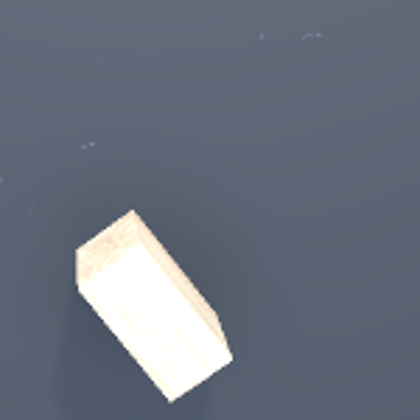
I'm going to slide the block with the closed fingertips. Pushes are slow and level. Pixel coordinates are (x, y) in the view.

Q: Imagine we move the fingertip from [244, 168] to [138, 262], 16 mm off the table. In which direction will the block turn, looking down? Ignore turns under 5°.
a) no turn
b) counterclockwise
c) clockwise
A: b
